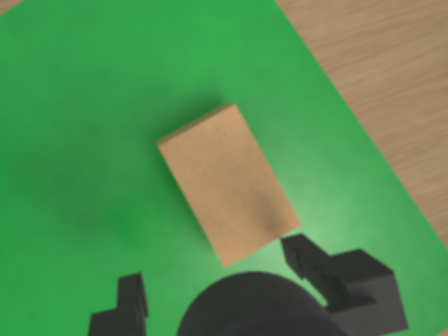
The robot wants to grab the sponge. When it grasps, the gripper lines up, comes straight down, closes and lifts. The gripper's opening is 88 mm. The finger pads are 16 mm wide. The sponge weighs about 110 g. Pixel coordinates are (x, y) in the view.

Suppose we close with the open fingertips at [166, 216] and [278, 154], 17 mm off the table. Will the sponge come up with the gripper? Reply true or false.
true
